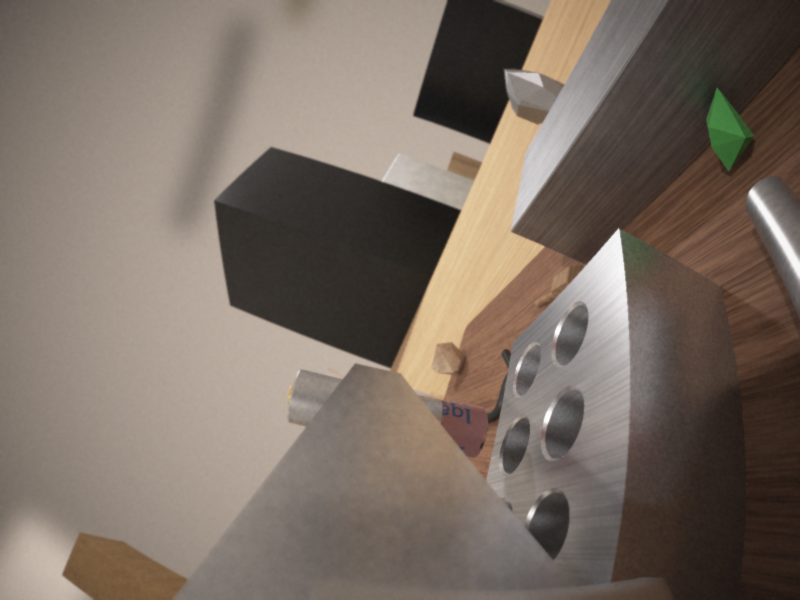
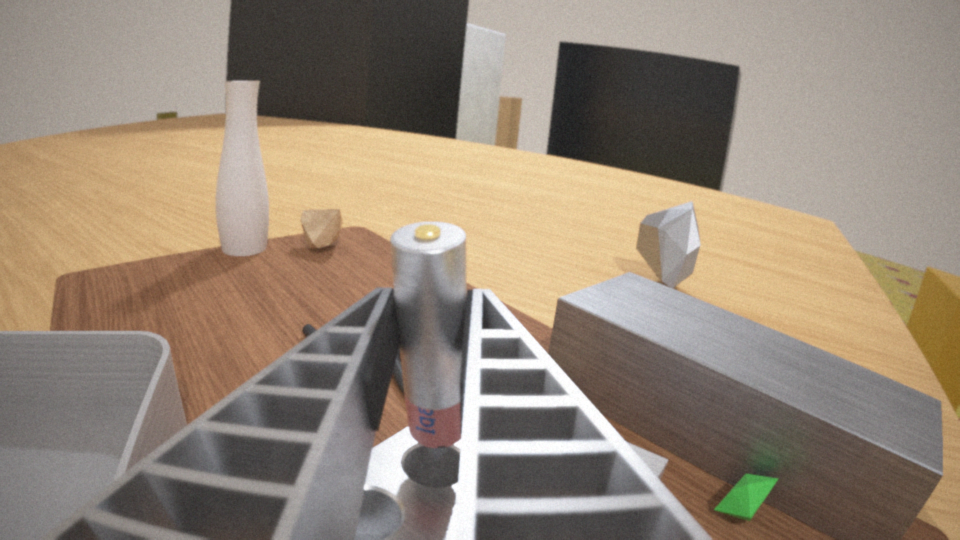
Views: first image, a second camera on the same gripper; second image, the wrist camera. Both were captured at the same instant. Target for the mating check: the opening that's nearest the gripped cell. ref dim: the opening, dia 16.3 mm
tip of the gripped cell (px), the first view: (478, 432)
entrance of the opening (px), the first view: (513, 444)
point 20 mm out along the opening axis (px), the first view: (447, 424)
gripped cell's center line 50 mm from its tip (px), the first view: (293, 395)
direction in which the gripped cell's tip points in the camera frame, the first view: [0.97, 0.23, 0.09]
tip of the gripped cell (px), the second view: (438, 427)
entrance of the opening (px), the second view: (435, 462)
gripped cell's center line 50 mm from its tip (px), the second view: (427, 234)
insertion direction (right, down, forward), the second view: [-0.09, 0.93, 0.35]
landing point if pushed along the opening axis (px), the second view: (436, 460)
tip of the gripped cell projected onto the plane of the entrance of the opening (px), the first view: (513, 443)

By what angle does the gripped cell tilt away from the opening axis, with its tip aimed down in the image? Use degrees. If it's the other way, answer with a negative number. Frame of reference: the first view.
-8

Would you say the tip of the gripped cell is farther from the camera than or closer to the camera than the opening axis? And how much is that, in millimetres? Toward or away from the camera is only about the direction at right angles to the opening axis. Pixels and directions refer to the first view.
farther, 0.7 mm

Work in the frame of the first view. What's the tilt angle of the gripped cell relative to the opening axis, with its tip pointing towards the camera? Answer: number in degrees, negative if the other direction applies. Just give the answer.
-3
